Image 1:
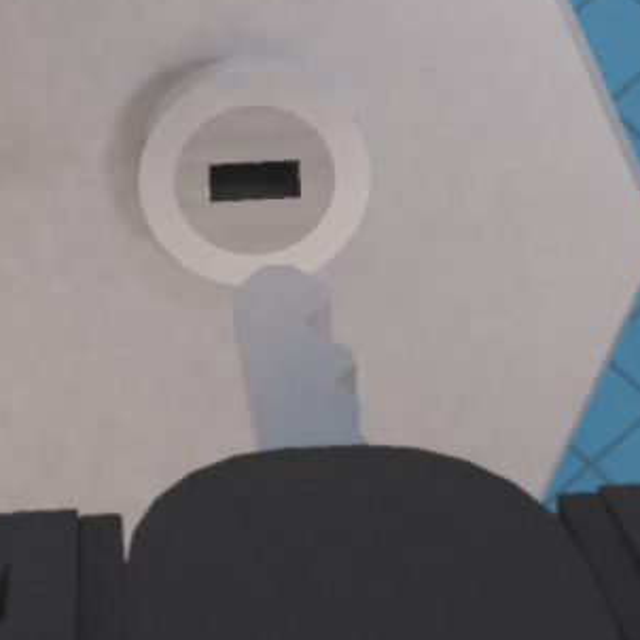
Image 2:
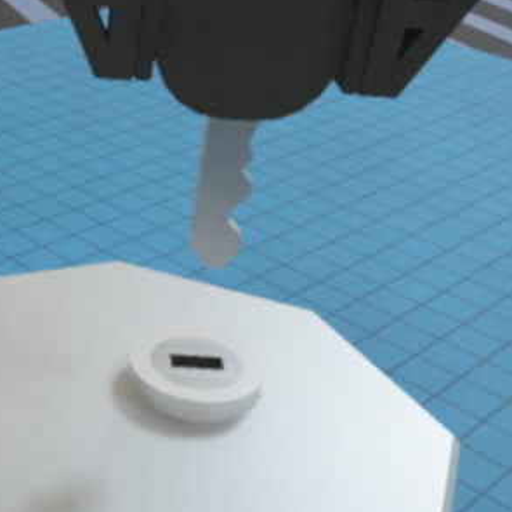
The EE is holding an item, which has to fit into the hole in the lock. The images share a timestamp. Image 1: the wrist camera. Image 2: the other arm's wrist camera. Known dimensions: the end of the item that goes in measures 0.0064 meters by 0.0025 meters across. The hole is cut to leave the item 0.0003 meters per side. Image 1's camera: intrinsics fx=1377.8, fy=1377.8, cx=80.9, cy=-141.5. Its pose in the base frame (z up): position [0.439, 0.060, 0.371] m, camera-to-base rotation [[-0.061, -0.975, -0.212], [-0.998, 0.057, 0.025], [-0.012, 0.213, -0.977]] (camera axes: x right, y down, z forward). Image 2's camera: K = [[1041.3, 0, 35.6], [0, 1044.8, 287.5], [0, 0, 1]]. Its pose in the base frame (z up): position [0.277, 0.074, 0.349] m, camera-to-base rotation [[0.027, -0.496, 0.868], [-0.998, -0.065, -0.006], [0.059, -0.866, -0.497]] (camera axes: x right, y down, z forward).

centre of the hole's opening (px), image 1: (254, 180)
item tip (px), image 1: (277, 282)
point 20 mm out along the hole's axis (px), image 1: (290, 322)
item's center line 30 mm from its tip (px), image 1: (360, 627)
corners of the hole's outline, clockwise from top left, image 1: (208, 164), (299, 159), (300, 197), (209, 202)
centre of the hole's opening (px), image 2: (196, 362)
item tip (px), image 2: (211, 263)
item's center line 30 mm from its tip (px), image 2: (250, 25)
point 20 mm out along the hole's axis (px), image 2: (218, 226)
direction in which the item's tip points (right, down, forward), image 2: [-0.06, 0.87, 0.50]
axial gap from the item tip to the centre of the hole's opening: 1.49 cm
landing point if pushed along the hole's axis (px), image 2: (195, 362)
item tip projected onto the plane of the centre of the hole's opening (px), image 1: (252, 182)
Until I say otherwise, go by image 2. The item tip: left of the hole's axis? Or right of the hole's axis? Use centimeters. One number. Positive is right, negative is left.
-0.01
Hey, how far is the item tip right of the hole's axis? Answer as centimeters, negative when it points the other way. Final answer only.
-0.01
